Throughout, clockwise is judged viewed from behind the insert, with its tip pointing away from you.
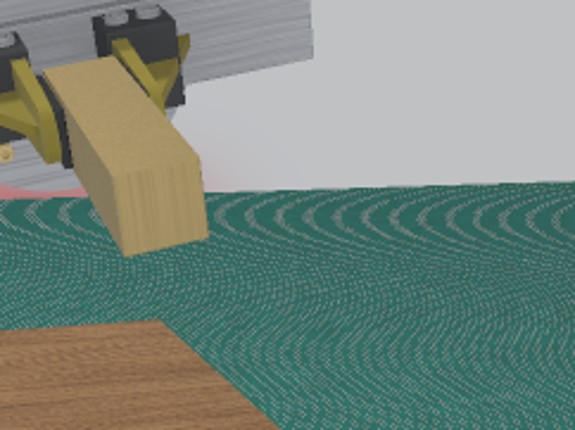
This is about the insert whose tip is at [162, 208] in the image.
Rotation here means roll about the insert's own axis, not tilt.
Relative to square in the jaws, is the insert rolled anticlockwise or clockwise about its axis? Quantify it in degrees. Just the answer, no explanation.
0 deg
